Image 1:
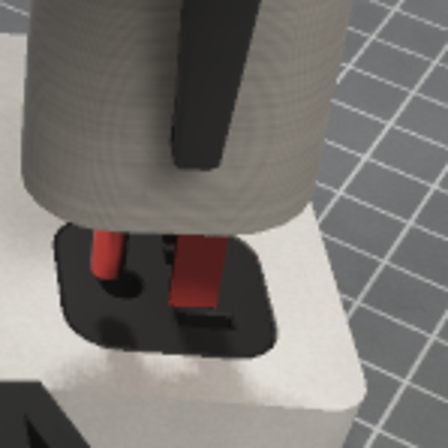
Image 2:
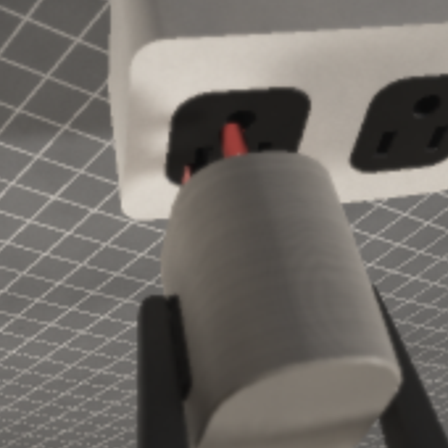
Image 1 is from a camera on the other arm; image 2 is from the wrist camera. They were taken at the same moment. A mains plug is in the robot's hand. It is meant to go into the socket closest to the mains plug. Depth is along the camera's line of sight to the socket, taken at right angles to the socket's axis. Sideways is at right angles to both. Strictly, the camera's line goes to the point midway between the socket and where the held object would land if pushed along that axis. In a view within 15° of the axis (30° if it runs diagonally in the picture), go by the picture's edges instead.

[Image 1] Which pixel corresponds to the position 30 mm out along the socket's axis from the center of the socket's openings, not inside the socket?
(215,116)
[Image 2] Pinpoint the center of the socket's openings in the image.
(236,141)
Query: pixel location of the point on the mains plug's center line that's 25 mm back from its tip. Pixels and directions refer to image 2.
(251,256)
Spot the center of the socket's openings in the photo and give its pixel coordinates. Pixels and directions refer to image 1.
(163,285)
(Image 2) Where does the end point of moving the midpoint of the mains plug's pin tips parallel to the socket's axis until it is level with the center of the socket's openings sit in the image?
(219,131)
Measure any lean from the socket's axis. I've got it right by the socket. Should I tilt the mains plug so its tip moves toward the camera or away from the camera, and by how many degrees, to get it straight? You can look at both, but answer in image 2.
Tip toward the camera, 7°
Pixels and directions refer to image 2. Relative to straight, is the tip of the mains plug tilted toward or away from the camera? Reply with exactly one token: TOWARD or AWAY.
AWAY
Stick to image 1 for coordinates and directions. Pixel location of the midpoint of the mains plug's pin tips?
(150,272)
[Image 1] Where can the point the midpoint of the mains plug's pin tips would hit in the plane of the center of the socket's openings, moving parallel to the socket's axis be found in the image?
(141,303)
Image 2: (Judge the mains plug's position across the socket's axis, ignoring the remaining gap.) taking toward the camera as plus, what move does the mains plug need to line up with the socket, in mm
-4.6 mm
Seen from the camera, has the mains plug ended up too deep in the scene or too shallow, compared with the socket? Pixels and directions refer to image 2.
Too shallow
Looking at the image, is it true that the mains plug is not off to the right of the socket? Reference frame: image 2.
Yes
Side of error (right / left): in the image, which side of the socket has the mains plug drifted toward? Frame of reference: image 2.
Left
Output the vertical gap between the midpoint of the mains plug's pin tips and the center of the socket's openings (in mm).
5.9 mm
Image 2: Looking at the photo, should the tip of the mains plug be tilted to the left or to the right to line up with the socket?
To the right.
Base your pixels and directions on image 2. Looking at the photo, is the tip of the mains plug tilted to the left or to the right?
To the left.
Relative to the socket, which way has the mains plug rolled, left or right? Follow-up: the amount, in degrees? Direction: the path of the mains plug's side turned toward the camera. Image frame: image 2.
right, 4 degrees
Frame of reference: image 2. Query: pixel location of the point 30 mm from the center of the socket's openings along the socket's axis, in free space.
(265,271)
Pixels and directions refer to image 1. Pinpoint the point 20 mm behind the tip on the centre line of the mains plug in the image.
(165,157)
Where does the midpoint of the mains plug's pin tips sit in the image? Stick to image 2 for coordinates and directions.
(224,154)
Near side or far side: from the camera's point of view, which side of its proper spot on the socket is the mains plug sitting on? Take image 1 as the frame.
Near side
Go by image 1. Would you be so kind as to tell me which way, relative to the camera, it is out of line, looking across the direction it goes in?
Toward the camera
